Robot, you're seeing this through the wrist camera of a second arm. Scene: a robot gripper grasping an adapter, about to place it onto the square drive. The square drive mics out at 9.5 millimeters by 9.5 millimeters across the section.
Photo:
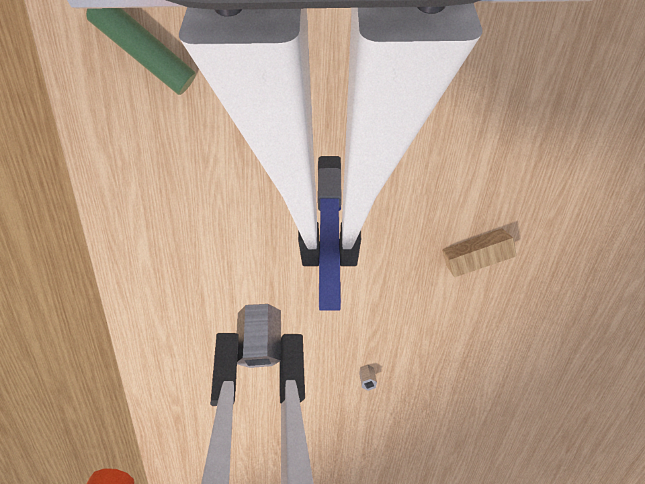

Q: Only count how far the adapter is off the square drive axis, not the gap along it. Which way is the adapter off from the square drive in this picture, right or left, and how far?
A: Left, 30.8 mm

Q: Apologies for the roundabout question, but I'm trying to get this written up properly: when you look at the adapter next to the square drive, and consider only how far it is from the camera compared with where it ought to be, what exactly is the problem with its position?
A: It's too far from the camera

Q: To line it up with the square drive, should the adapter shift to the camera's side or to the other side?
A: the camera's side

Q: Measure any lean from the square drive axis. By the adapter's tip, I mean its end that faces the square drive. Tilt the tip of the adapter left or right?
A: Right
